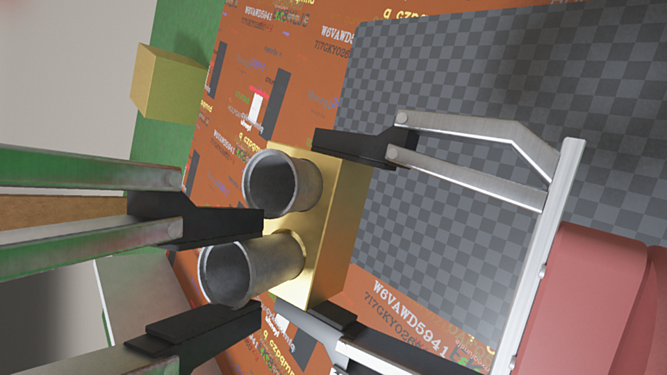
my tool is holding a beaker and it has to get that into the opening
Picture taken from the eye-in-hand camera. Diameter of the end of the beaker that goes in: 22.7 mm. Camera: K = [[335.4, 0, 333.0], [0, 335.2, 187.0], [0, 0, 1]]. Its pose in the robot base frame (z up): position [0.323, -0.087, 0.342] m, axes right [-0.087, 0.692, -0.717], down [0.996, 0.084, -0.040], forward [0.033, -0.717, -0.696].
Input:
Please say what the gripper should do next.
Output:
It's lined up and straight, so slide it straight in.
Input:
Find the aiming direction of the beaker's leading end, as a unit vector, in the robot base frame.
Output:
[0.00, -0.29, -0.96]
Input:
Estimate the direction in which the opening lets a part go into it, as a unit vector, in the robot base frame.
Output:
[0.00, -0.29, -0.96]
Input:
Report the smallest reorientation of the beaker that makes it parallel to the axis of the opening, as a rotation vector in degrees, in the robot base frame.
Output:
[0, 0, 0]
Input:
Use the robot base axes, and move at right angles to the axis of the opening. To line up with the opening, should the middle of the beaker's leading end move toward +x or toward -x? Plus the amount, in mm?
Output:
-x, 1.0 mm
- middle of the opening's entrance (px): (284, 254)
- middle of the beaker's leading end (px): (284, 256)
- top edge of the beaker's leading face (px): (279, 234)
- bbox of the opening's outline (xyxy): [264, 228, 305, 281]
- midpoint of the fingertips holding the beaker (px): (248, 266)
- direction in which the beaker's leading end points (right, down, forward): [0.49, 0.01, 0.87]
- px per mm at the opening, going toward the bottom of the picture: 2.1
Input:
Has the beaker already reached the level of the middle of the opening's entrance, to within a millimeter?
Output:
yes
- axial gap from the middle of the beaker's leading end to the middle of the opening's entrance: 0.1 mm
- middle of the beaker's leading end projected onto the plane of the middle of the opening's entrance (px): (284, 256)
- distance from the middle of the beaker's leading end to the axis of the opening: 1.0 mm
